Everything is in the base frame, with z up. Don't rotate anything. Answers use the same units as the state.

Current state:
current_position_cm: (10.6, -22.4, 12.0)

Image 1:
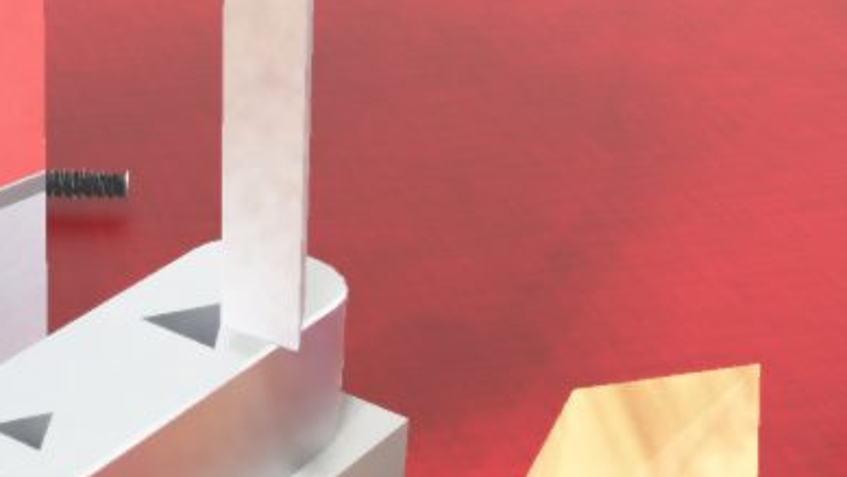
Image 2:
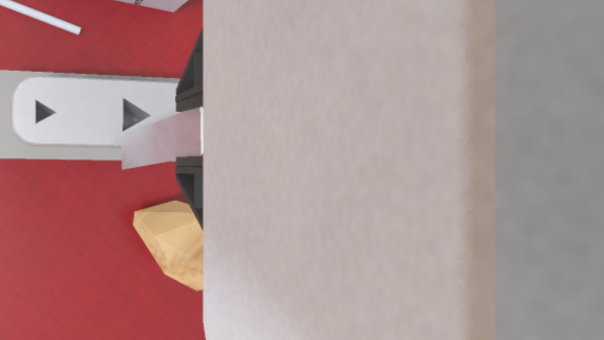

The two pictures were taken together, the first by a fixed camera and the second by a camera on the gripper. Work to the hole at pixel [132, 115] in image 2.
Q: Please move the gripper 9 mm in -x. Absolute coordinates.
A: (9.7, -22.4, 12.0)
